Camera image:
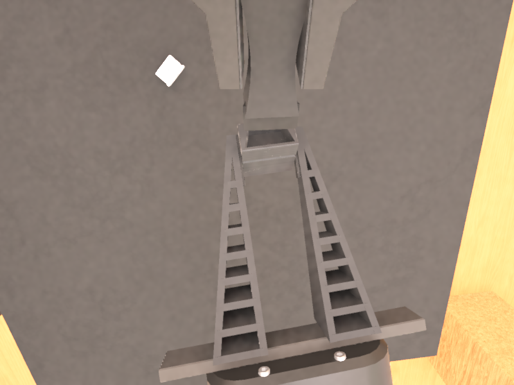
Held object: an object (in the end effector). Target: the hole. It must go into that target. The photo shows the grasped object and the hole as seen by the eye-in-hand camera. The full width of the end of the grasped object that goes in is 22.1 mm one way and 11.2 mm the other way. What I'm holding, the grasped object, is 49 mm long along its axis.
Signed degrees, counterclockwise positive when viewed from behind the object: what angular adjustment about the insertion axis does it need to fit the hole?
+5.1
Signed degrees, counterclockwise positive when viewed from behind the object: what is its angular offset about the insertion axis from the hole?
-5.1
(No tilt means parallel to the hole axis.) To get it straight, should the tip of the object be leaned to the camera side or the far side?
Lean it 20.2° to the far side.
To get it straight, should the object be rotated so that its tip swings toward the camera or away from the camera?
Away from the camera
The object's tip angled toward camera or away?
toward
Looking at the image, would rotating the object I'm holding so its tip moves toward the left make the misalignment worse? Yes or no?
No
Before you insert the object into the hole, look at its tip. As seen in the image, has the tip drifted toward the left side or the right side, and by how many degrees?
The right side, 3.3 degrees
